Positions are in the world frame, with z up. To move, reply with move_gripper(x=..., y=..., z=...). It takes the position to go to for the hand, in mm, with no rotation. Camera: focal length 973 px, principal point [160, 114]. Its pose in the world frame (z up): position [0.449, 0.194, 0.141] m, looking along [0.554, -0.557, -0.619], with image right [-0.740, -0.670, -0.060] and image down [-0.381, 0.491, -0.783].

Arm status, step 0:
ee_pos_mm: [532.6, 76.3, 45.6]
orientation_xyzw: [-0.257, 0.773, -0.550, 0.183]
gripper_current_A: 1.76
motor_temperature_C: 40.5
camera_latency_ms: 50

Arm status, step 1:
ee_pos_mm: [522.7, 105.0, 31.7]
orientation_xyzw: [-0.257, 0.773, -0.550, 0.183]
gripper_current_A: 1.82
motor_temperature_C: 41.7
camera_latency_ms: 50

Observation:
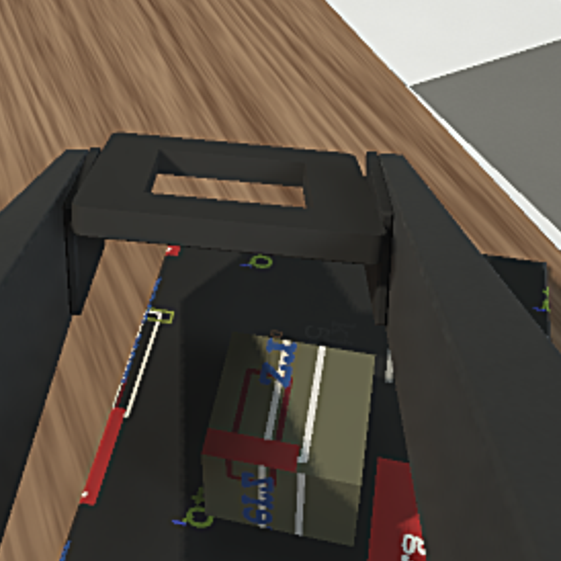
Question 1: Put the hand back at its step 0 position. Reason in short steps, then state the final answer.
Now at [522.7, 105.0, 31.7]
Move by [9.9, -28.7, 13.9]
x: 522.7 + 9.9 = 532.6
y: 105.0 - 28.7 = 76.3
z: 31.7 + 13.9 = 45.6
Answer: move_gripper(x=532.6, y=76.3, z=45.6)
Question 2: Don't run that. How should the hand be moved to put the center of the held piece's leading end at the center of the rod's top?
move_gripper(x=502.4, y=115.6, z=10.9)
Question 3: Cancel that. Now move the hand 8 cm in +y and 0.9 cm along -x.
move_gripper(x=513.7, y=185.0, z=31.7)
